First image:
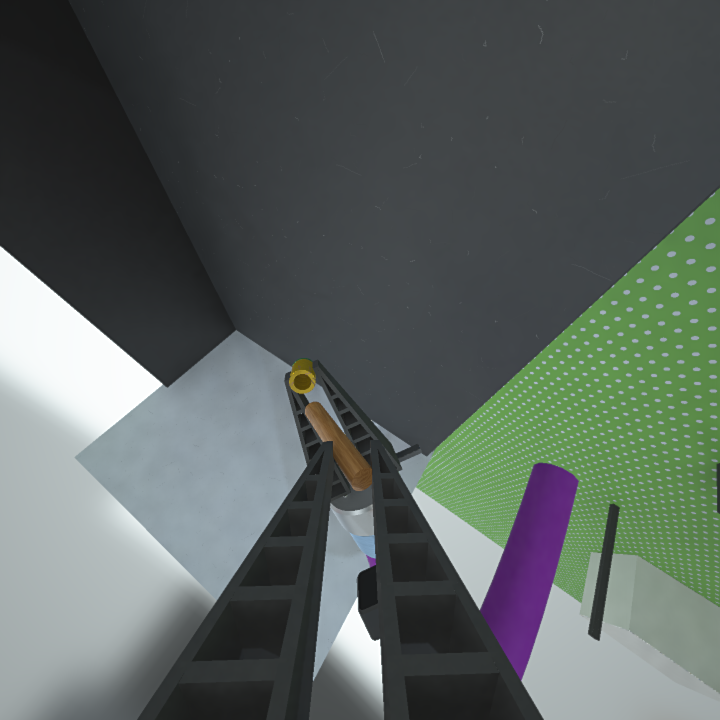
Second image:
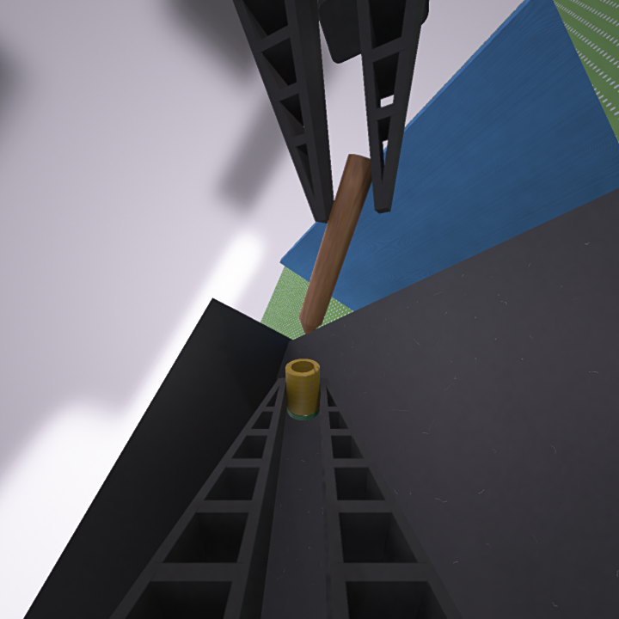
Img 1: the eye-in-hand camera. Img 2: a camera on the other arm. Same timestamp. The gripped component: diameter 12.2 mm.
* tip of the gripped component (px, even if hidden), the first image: (310, 405)
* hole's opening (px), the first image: (302, 382)
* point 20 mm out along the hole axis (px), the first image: (301, 393)
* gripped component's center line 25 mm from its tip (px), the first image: (322, 422)
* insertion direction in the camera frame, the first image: [-0.15, -0.33, 0.93]
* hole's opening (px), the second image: (302, 366)
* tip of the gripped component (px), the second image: (306, 332)
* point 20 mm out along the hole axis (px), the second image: (301, 334)
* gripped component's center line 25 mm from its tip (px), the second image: (321, 287)
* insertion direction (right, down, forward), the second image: [0.01, 0.96, 0.28]
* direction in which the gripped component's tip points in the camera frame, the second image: [-0.29, 0.88, 0.38]
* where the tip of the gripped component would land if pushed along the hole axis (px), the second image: (307, 374)
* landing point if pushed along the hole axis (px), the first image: (311, 390)
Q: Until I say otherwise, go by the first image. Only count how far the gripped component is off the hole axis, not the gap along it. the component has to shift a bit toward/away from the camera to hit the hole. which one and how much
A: toward, 6.3 mm
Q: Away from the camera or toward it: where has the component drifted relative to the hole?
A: Away from it
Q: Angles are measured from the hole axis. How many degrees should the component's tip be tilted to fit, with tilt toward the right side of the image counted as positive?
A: 18.5°
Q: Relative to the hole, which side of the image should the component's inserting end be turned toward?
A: Right
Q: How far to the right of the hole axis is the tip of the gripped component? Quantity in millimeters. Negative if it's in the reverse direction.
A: 6.9
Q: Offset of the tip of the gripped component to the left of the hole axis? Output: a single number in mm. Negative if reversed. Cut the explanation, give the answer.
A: -6.9
